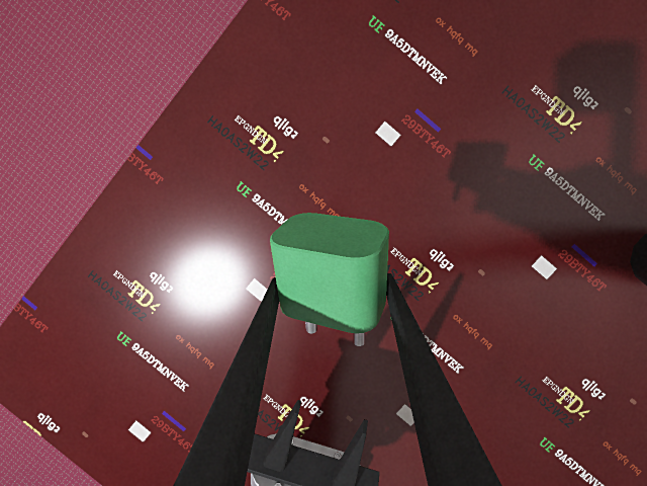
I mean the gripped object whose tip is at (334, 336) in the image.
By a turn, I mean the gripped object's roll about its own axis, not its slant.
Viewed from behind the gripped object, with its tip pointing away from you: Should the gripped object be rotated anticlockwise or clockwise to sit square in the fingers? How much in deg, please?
Anticlockwise, 21°
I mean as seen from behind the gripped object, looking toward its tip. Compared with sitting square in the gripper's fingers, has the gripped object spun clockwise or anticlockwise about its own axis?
Clockwise
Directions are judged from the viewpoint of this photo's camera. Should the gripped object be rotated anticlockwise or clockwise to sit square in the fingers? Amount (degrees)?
Anticlockwise, 21°
